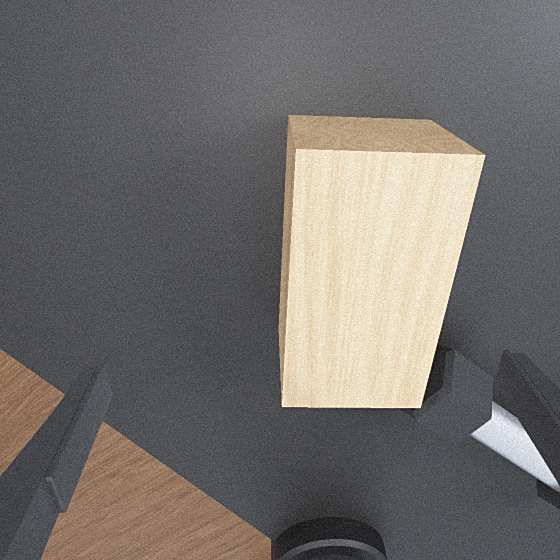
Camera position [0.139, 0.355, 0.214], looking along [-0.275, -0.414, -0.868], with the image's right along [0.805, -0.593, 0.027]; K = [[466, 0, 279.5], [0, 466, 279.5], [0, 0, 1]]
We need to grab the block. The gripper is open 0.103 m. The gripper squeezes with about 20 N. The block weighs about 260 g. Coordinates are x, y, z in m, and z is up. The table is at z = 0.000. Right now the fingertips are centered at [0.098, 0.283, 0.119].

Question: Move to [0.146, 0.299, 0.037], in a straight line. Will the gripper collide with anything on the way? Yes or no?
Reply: No

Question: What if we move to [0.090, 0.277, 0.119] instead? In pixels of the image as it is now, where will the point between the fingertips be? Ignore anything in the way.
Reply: [295, 399]

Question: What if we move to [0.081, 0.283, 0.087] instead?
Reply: [257, 332]

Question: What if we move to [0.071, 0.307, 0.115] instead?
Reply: [171, 354]

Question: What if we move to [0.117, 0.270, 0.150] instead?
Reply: [429, 466]
